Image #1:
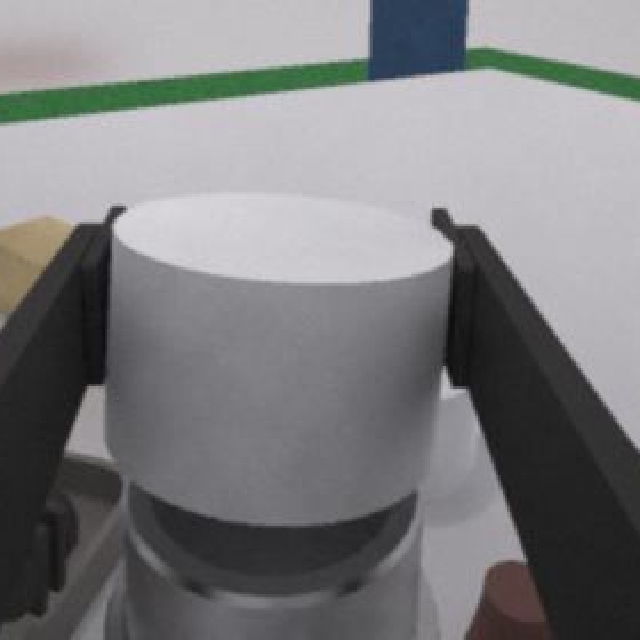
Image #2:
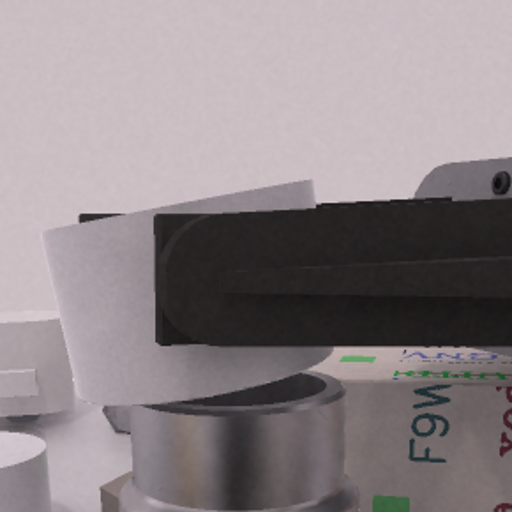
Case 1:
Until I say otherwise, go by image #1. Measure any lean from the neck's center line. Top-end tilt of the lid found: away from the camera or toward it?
The top end is tilted 8° away from the camera.
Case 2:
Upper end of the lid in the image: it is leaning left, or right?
right
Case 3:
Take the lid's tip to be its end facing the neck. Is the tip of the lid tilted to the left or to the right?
The tip is tilted to the left.
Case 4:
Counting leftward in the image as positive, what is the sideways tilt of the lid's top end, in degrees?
-3°
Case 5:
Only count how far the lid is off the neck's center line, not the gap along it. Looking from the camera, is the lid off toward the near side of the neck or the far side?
Far side
